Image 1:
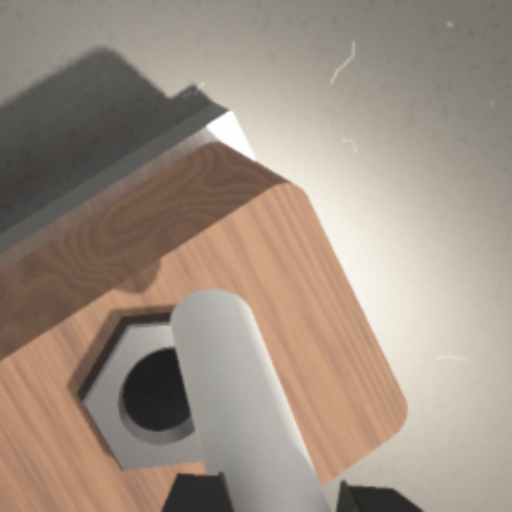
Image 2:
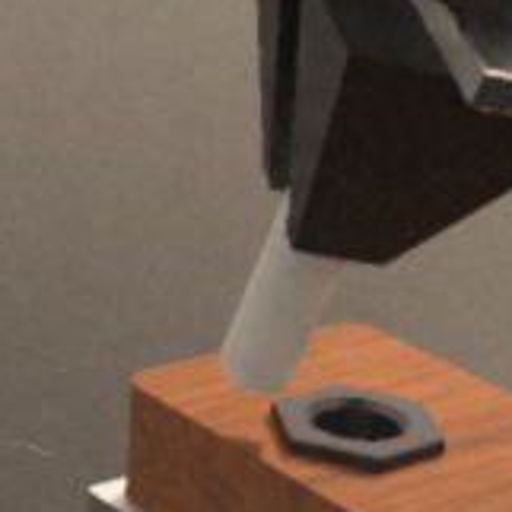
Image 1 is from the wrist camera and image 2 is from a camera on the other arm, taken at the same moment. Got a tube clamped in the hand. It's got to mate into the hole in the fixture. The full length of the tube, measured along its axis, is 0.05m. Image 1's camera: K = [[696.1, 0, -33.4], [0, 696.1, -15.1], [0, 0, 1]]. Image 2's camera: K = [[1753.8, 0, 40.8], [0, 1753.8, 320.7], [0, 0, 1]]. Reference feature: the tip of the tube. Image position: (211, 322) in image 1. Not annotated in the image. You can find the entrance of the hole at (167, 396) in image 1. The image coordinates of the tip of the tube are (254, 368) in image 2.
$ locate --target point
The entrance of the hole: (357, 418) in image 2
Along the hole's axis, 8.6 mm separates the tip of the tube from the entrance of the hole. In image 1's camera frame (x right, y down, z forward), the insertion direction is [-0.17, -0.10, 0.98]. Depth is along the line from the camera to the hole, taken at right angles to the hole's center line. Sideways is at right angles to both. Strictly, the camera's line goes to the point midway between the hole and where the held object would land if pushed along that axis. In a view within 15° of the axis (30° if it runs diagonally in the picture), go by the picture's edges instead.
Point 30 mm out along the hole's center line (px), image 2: (375, 267)
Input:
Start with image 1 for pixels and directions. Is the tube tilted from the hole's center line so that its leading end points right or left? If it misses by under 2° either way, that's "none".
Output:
Right
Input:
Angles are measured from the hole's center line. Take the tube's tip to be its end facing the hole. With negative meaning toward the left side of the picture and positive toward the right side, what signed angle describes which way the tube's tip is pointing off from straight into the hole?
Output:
+19°
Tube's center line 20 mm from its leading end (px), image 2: (291, 283)
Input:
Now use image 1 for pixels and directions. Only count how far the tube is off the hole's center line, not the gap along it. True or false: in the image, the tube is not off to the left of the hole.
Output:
True
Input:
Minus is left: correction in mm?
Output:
-14.4 mm
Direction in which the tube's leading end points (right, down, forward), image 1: [0.10, -0.29, 0.95]
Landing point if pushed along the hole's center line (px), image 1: (187, 296)
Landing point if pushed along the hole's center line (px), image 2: (250, 411)
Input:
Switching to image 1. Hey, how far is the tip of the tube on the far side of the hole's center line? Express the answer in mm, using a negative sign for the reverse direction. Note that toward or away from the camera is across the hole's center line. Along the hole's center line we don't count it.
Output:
-13.5
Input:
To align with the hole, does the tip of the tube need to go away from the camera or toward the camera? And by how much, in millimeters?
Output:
Away, 13.5 mm
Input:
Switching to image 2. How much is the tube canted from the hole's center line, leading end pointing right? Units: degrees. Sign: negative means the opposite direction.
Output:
-15
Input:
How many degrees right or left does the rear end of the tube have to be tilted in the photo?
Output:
15° left.
